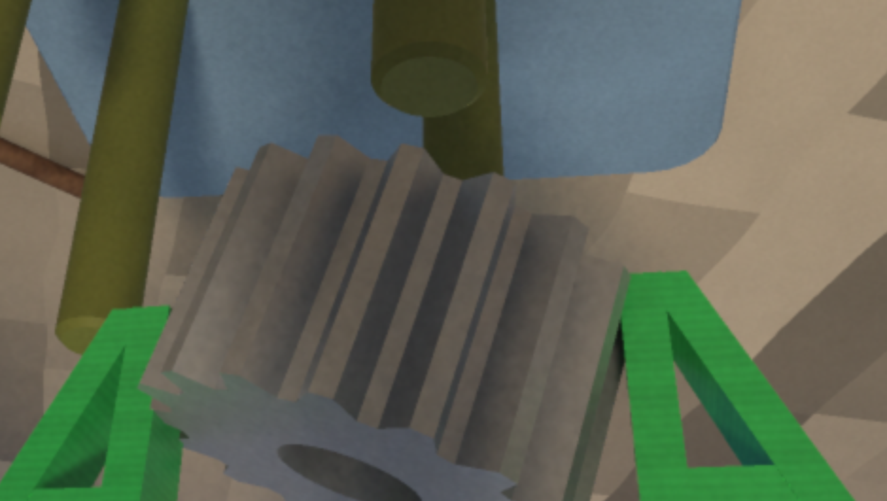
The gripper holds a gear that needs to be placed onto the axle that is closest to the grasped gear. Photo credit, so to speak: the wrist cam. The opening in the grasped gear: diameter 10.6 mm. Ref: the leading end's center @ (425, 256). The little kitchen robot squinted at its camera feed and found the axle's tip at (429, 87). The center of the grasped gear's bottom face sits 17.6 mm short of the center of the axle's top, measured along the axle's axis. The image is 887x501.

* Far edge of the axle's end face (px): (429, 117)
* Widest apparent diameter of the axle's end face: 96 px
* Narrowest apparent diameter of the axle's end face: 60 px
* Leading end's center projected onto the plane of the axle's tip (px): (425, 76)
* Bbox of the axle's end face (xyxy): [381, 56, 477, 117]
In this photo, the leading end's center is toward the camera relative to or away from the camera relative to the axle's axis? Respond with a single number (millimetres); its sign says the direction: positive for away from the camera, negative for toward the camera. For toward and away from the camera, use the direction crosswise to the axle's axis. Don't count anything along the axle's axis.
-1.6
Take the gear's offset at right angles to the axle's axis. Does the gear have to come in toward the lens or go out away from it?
out
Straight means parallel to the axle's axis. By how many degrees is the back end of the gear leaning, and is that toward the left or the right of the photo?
17°, toward the left.
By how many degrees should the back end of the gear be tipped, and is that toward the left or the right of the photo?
17°, toward the right.
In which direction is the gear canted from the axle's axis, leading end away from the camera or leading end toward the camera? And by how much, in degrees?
Toward, 5°
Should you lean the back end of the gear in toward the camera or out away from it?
toward
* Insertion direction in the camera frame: [0.06, -0.81, 0.58]
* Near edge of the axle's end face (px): (429, 56)
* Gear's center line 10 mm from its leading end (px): (383, 376)
